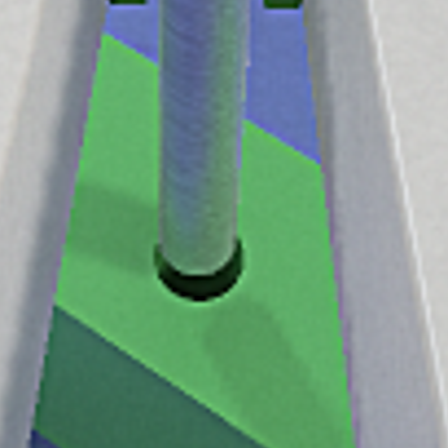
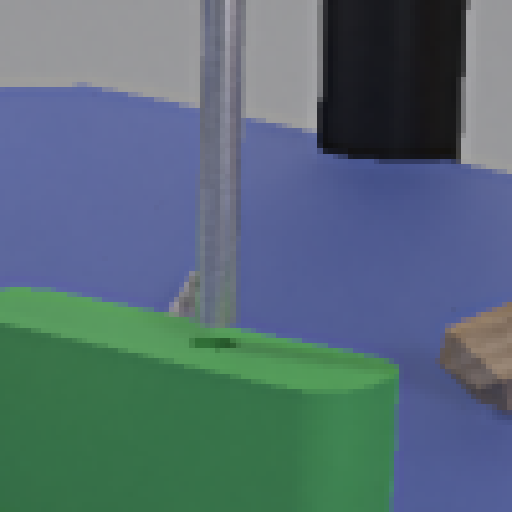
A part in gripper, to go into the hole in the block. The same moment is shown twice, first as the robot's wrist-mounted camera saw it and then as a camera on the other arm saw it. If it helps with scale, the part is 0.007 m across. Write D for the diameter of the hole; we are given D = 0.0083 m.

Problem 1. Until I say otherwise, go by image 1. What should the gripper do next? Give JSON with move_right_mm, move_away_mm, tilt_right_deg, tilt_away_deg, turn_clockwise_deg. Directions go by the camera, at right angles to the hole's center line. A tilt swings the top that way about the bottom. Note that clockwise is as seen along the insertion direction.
{"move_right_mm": 0.2, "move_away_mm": -0.1, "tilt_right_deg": 0, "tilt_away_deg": 0, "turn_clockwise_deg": 0}
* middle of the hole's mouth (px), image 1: (199, 258)
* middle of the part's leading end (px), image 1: (197, 238)
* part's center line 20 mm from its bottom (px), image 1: (200, 130)
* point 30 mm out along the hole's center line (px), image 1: (204, 93)
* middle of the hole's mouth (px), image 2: (214, 343)
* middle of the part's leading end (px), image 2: (216, 322)
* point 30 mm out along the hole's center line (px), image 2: (218, 165)
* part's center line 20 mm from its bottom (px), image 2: (219, 203)
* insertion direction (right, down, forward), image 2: [-0.02, 0.98, 0.21]
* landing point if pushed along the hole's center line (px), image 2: (215, 343)
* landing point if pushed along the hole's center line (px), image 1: (196, 256)
